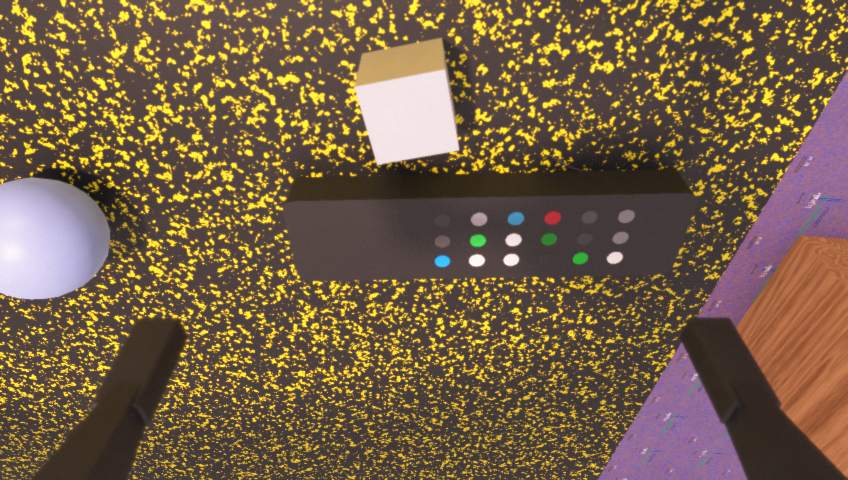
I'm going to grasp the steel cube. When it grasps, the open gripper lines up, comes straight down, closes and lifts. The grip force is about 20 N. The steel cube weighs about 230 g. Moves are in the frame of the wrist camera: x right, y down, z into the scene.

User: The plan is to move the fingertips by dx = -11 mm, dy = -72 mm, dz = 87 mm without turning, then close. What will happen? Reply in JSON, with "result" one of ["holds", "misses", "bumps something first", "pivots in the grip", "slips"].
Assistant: {"result": "holds"}

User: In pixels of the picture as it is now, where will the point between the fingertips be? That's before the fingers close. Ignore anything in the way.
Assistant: (400, 99)

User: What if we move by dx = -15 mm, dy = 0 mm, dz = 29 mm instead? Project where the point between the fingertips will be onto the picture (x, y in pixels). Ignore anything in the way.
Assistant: (376, 309)

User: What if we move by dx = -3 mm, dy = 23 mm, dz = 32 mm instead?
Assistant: (422, 394)
